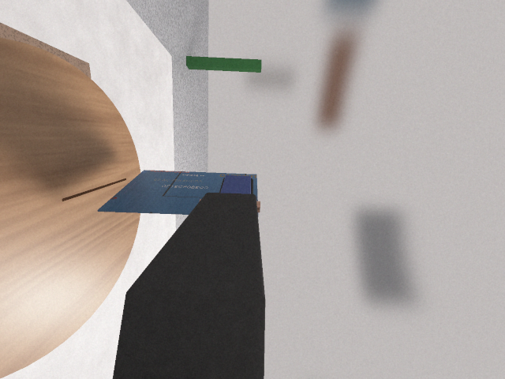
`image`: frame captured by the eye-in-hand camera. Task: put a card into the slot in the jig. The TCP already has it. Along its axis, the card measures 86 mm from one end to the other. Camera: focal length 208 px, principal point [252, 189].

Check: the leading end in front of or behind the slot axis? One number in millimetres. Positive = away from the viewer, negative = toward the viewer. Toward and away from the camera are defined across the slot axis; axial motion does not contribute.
+4.9

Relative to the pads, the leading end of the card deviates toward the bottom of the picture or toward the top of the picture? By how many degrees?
0°

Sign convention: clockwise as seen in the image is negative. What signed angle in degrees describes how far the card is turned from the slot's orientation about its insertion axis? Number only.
15

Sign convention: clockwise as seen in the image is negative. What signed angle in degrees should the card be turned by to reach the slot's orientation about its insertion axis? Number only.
-15

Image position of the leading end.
[124, 187]

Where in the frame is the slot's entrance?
[100, 187]

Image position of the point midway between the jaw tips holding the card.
[238, 188]

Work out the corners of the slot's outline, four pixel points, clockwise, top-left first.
[63, 198], [125, 178], [125, 180], [63, 201]

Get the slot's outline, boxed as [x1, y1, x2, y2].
[63, 178, 125, 201]

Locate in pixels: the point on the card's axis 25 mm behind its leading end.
[163, 188]

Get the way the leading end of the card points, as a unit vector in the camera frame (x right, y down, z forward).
[-1.00, -0.04, -0.02]

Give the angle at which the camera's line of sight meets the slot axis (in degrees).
55

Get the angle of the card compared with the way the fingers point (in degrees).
90

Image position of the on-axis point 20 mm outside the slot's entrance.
[133, 188]

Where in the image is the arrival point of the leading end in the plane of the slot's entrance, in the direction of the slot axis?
[106, 186]

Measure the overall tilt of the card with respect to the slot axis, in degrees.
0
